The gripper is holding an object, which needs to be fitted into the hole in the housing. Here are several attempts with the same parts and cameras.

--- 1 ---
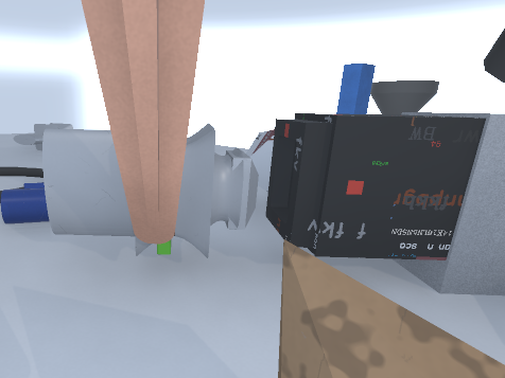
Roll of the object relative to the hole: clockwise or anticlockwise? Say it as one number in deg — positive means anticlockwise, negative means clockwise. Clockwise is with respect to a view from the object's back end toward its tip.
-1.0

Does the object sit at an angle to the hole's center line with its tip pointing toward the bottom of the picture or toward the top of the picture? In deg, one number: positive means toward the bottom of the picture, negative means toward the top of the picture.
0.0

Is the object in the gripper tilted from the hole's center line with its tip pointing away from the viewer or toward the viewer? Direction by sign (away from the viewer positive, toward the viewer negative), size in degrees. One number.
0.0
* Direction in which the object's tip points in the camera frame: [1.00, 0.03, -0.03]
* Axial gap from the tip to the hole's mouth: 8.8 mm

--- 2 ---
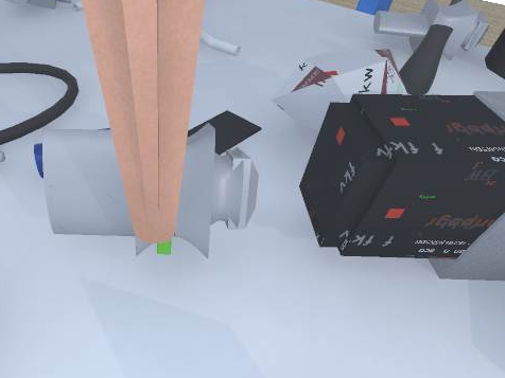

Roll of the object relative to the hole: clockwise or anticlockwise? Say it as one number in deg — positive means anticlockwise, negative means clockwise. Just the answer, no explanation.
27.7

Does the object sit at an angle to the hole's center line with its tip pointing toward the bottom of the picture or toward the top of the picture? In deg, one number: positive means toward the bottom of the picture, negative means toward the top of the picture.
0.0

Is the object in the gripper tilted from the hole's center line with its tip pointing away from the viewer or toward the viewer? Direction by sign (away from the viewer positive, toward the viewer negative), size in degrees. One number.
0.0
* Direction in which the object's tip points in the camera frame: [1.00, 0.03, -0.03]
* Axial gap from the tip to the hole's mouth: 23.1 mm

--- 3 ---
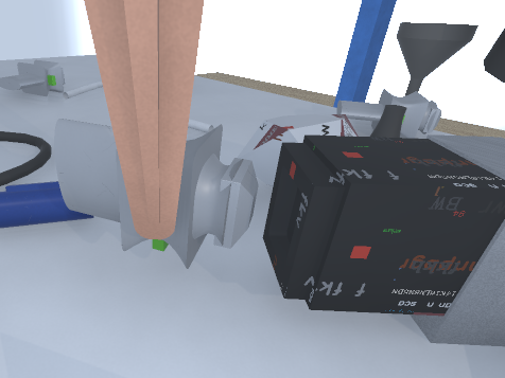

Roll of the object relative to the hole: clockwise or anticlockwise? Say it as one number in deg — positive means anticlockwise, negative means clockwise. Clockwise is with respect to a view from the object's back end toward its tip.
-1.3

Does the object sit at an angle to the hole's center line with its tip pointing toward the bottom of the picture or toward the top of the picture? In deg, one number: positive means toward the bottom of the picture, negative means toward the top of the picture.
10.3

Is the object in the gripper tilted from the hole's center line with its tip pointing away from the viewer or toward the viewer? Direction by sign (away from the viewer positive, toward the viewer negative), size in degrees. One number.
-17.2
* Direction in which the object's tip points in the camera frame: [0.92, 0.22, -0.31]
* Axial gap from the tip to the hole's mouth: 8.7 mm

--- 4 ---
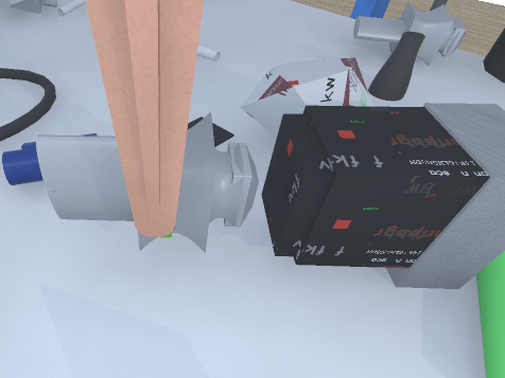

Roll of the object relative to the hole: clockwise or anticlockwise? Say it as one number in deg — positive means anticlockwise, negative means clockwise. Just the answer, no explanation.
0.0

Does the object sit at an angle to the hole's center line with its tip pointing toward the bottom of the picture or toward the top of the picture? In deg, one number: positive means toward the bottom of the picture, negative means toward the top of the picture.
0.0

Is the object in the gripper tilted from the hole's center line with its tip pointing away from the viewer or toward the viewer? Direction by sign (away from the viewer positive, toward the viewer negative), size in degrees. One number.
0.0
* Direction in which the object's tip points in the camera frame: [1.00, 0.03, -0.03]
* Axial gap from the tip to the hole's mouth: 8.4 mm

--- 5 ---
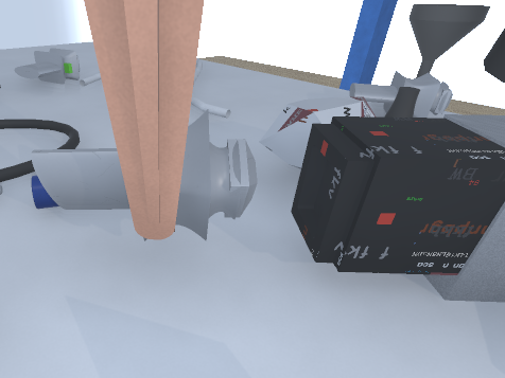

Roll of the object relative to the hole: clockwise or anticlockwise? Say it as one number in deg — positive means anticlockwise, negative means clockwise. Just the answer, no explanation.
-32.0

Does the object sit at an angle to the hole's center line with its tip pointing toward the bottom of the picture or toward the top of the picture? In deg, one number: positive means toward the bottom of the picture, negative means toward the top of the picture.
-2.1

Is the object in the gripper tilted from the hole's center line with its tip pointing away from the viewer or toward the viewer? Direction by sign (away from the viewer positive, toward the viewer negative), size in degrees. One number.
-2.2
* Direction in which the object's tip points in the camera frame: [1.00, -0.01, -0.08]
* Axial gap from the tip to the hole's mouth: 20.7 mm

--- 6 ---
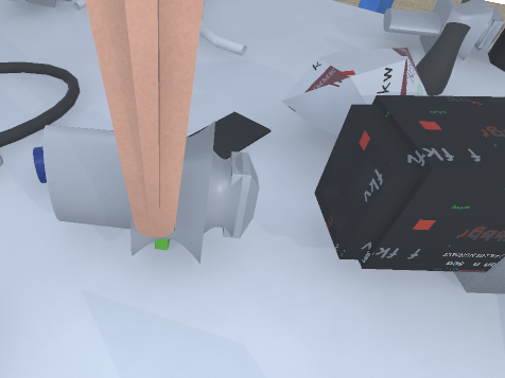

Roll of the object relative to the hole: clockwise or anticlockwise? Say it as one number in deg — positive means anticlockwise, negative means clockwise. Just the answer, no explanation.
13.7

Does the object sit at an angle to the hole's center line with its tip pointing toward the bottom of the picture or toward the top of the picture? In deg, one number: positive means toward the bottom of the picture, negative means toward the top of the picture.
4.3

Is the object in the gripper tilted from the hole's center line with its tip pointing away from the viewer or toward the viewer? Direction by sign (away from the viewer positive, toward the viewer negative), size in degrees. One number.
-4.5
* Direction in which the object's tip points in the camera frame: [0.99, 0.11, -0.11]
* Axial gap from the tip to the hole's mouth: 26.3 mm

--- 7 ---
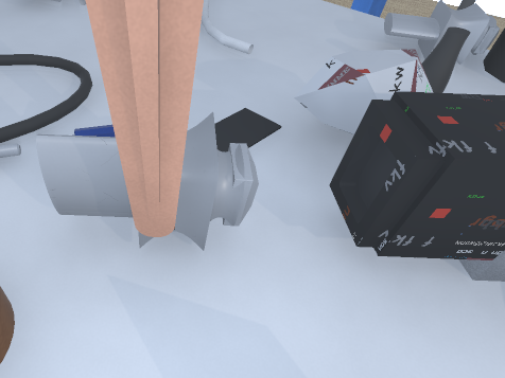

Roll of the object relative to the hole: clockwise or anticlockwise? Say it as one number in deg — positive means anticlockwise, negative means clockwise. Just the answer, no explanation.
-4.3

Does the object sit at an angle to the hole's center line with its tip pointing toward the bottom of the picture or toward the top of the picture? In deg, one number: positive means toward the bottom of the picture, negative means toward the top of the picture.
0.0

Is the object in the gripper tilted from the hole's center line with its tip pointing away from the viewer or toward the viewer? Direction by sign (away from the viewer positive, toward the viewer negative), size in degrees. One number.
0.0
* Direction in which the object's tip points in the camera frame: [1.00, 0.04, 0.00]
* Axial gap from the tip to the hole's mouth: 34.6 mm

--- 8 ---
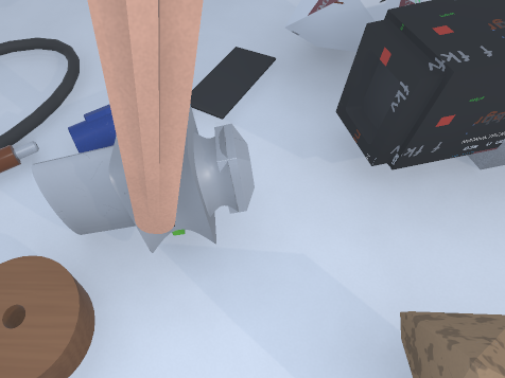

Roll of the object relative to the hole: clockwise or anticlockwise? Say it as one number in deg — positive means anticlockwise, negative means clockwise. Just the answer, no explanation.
9.7

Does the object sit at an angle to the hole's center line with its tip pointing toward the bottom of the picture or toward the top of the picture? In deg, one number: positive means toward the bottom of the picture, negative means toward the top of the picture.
-0.2

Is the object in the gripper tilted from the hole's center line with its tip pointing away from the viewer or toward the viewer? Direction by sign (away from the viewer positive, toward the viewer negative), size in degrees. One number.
-12.9
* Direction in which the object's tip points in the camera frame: [0.96, -0.16, -0.25]
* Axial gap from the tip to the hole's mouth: 47.0 mm
